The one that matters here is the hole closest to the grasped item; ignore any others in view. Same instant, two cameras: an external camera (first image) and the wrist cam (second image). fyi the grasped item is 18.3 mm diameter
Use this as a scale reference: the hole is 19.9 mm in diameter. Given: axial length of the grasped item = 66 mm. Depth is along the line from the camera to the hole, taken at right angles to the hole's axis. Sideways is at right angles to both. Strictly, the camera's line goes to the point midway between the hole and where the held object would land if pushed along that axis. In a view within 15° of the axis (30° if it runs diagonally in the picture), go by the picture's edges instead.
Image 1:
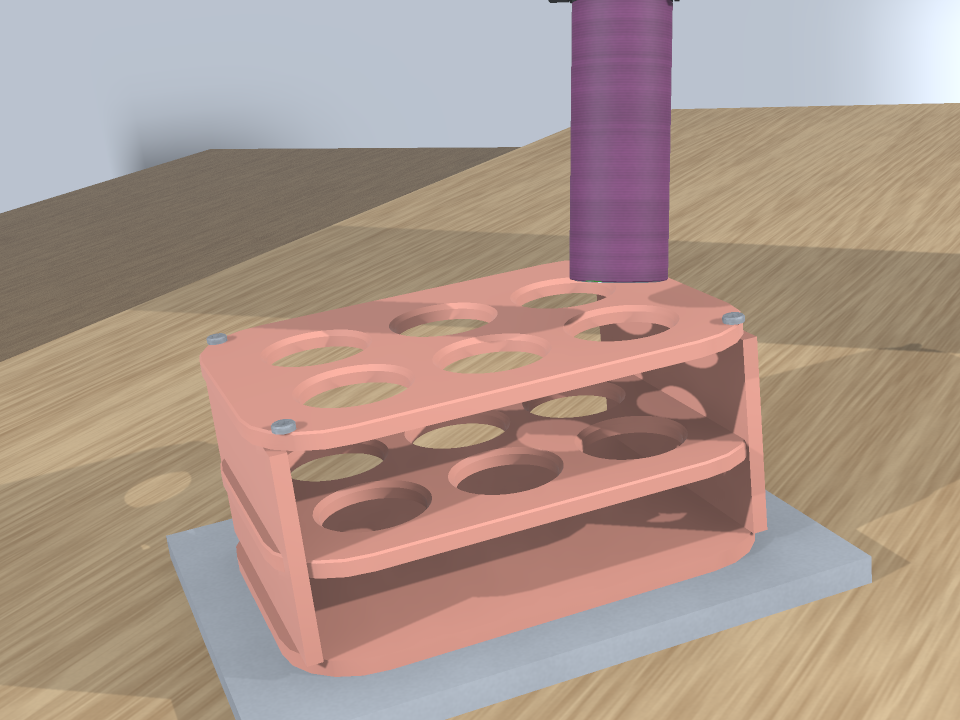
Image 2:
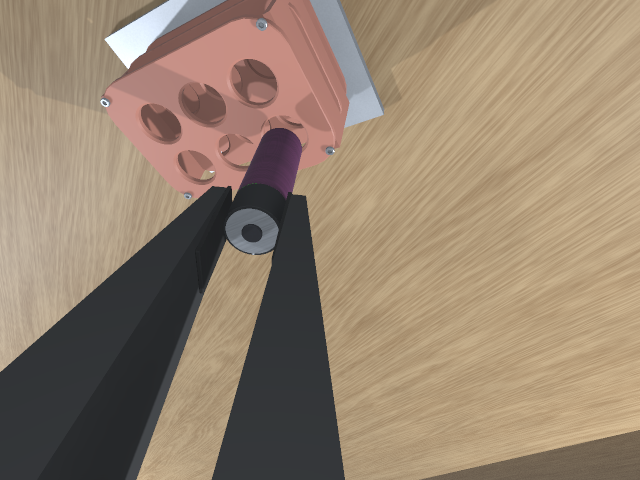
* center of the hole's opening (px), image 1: (620, 322)
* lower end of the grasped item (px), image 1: (618, 280)
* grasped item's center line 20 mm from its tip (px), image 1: (619, 172)
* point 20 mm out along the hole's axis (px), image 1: (611, 219)
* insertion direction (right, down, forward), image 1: [0.12, 0.94, 0.32]
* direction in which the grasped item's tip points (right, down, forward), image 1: [0.00, 0.99, 0.12]
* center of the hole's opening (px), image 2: (284, 136)
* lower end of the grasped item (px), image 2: (281, 147)
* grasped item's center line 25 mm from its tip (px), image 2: (272, 173)
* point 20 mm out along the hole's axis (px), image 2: (274, 164)
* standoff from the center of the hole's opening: 8.3 mm
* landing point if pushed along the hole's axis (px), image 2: (285, 137)
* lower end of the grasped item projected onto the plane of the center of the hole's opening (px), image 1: (622, 322)

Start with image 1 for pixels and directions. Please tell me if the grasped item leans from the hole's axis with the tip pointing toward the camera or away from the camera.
toward

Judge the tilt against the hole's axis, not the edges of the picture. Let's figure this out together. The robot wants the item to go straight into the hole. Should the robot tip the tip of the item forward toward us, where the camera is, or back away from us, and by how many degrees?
Back away from us, 13 degrees.

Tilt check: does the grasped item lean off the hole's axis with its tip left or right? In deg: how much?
6° left
